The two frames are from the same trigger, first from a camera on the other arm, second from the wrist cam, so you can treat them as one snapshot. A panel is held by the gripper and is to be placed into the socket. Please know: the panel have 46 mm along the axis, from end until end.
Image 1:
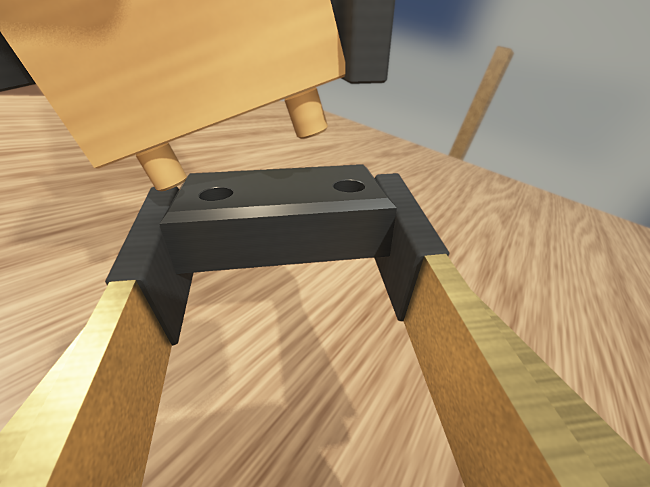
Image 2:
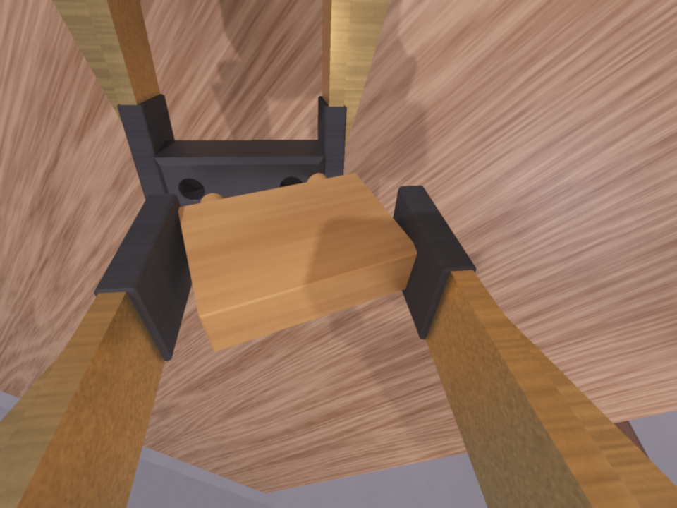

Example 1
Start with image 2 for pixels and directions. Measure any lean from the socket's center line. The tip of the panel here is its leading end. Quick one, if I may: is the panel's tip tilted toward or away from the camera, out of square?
Toward

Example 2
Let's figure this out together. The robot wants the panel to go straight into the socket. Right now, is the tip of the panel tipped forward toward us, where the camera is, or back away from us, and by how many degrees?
Forward toward us, 2 degrees.

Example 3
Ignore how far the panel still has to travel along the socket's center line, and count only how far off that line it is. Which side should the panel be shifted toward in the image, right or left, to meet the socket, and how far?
Left, 7.9 mm

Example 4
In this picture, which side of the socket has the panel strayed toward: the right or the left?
It has strayed toward the right.

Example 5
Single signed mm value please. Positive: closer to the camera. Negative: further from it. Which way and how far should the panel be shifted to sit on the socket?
-5.7

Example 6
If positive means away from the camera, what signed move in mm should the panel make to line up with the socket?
+5.7 mm

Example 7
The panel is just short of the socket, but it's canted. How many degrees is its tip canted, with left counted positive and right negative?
+18°

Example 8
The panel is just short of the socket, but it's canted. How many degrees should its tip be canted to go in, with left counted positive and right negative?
-18°
